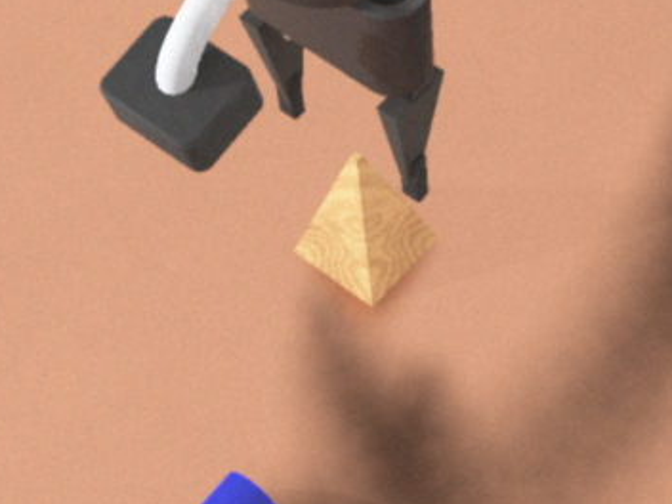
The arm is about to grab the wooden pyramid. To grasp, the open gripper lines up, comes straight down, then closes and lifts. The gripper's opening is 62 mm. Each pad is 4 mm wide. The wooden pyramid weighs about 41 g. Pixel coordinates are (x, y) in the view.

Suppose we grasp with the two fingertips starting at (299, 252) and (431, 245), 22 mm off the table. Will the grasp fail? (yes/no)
yes
